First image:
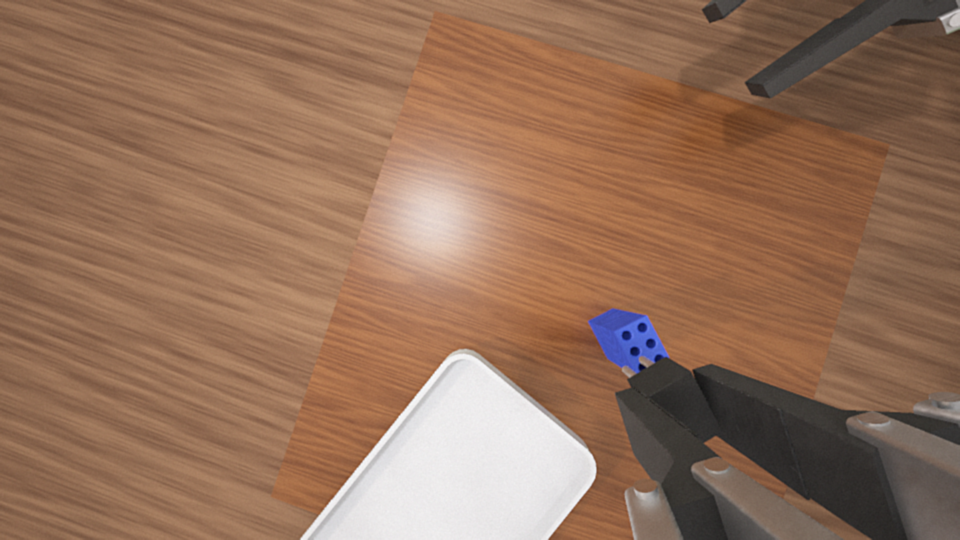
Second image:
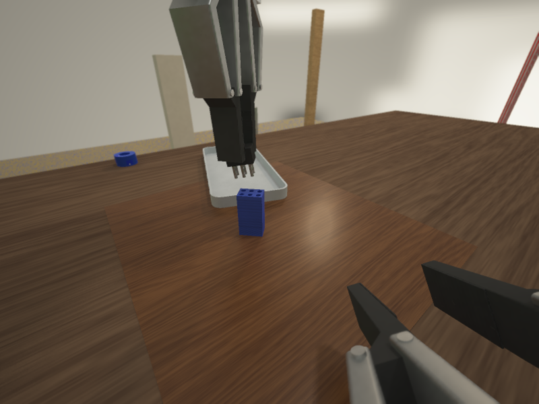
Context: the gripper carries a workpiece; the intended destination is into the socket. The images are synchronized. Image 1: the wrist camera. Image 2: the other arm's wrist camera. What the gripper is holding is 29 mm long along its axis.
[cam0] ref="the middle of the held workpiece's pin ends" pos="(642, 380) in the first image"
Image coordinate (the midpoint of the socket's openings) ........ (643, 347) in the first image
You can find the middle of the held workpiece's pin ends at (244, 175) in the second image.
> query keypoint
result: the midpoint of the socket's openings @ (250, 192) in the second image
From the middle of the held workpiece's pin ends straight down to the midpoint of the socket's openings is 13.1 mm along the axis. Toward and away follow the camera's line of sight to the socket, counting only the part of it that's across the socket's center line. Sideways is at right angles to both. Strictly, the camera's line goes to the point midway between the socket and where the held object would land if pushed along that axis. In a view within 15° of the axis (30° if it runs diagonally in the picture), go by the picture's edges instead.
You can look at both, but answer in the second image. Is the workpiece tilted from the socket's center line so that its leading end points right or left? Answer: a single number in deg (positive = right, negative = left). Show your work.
Leading end at (244, 175)
10 mm back along its center line: (242, 165)
If it were straight, that would be at (244, 165)
The difference has a component of 1.7 px left
At about 1.05 px/mm, that's 1.7 / 1.05 = 1.6 mm
Its tail end leans asin(1.6 / 10) = 9° that way, so its leading end points right
Answer: +9

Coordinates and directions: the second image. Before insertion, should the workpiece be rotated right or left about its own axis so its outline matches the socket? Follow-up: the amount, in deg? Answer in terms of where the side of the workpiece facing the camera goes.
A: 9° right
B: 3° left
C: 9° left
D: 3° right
B

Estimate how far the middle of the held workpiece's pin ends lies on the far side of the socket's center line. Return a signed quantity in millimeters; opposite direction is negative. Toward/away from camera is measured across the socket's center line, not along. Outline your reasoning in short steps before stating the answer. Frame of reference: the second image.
The second image: leading end at (244, 175), socket at (250, 192)
The first image: leading end at (642, 380), socket at (643, 347)
Let g be the gap along the axis, d the offset away from the second image's camera, and s the offset to the right in the second image
s ≈ -4.7 mm
In the second image it looks 17.0 mm out along the axis: 0.89 g + 0.45 d + 0.01 s = 17.0
In the first image it looks 12.6 mm across the axis (down is positive): 0.89 d - 0.45 s = 12.6
Solving: g = 13.2 mm, d = 11.8 mm
Answer: +11.8

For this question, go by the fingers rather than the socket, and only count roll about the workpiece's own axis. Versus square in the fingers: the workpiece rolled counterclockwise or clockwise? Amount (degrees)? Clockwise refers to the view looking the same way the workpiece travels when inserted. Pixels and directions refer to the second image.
13° counterclockwise

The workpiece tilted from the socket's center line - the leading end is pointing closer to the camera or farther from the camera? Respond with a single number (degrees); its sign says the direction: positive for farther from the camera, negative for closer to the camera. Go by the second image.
-1
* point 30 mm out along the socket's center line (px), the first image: (678, 362)
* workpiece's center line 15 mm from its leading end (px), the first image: (663, 396)
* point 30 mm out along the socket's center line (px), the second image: (249, 162)
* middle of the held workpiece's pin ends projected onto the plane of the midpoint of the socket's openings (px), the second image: (245, 187)
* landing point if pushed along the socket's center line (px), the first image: (630, 372)

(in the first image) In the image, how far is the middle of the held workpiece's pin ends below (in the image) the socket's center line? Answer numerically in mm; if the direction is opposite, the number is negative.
+12.6

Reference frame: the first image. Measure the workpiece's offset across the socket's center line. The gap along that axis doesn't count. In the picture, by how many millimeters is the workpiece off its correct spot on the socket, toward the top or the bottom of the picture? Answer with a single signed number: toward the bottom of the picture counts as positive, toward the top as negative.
+12.6 mm
